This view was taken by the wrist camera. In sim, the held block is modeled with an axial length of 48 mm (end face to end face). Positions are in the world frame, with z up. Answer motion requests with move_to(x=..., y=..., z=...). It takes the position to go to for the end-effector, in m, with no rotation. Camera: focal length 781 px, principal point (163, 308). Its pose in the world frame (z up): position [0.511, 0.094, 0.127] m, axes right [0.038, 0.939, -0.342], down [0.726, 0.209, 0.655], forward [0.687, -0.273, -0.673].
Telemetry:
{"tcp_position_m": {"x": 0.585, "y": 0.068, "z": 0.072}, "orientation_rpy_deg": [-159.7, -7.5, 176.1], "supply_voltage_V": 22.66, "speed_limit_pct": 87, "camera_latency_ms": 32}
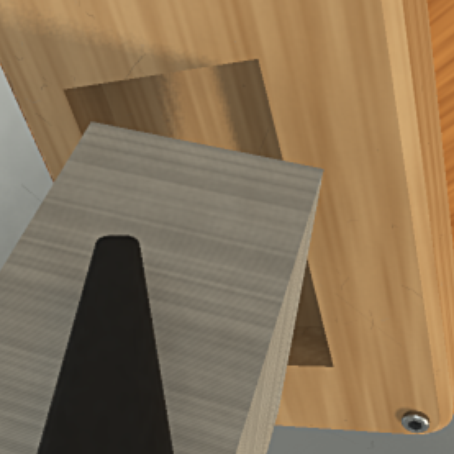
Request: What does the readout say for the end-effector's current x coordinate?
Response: 0.585 m
